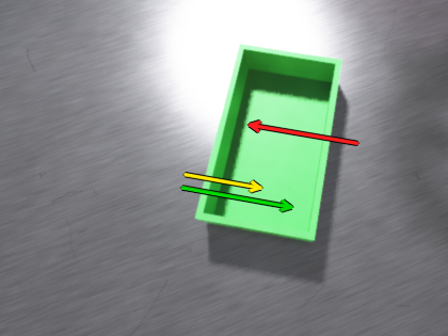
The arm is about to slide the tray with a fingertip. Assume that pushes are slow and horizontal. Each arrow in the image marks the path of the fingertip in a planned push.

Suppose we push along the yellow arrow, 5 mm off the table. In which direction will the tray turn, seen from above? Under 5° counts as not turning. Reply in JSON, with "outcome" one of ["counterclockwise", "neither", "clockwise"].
{"outcome": "counterclockwise"}
